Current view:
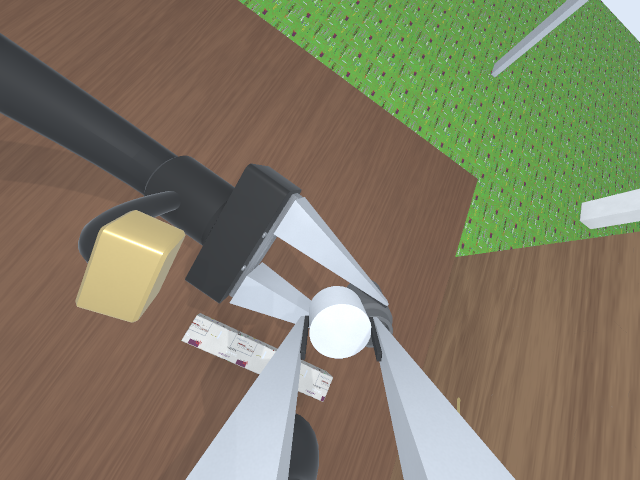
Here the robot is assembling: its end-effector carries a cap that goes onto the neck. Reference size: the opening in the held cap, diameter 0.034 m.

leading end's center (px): (335, 310)
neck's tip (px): (373, 332)
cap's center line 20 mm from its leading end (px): (339, 328)
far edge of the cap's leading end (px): (340, 333)
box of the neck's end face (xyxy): [354, 317, 392, 347]
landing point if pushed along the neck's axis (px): (334, 293)
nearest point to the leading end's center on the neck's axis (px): (379, 353)
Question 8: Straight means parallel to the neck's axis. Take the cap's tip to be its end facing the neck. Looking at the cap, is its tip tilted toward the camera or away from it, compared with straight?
away
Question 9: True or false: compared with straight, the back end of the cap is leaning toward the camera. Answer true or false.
true
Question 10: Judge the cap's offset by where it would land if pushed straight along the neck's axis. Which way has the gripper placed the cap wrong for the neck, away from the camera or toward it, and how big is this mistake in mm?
Toward the camera, 43 mm.
